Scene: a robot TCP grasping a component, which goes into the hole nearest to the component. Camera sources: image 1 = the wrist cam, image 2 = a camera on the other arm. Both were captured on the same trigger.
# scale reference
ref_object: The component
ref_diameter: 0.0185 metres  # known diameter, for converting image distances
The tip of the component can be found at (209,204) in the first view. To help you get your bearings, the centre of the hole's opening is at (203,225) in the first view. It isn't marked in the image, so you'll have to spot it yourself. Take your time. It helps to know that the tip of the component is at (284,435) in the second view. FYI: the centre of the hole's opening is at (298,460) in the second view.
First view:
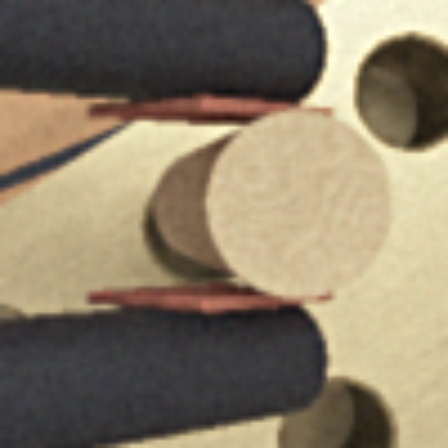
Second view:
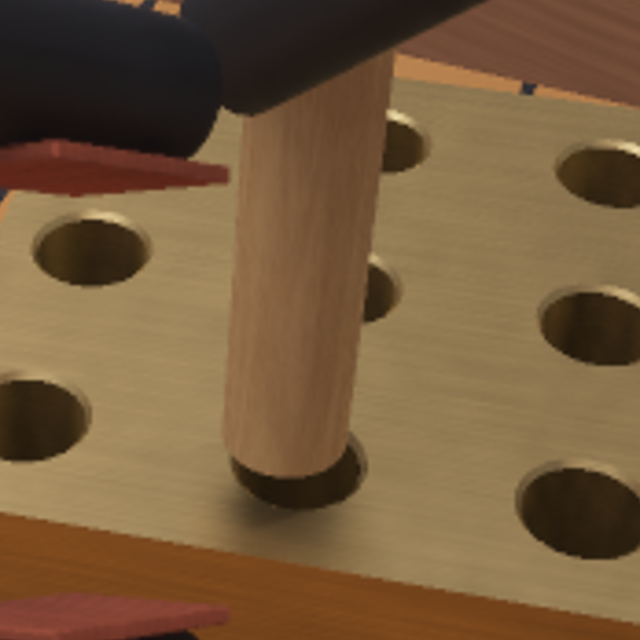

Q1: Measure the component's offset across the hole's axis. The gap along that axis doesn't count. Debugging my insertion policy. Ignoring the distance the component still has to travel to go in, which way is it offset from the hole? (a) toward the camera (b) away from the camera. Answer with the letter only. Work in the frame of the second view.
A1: a
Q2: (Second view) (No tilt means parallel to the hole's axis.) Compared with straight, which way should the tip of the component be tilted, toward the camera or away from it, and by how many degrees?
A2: Away from the camera, 2°
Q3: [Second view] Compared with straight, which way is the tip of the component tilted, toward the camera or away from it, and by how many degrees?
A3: Toward the camera, 2°
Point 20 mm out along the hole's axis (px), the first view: (212,222)
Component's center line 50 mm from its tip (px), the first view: (246,204)
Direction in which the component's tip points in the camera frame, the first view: [-0.13, 0.00, 0.99]
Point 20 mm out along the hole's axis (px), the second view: (307,363)
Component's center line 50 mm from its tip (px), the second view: (311,153)
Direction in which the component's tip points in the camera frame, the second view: [-0.01, 0.76, 0.65]
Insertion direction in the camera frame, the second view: [0.00, 0.73, 0.68]
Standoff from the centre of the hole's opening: 7.4 mm
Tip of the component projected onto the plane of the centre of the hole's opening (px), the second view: (281,469)
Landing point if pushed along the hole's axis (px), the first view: (206,205)
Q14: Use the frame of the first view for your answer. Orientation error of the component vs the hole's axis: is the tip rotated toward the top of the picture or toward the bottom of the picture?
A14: Up
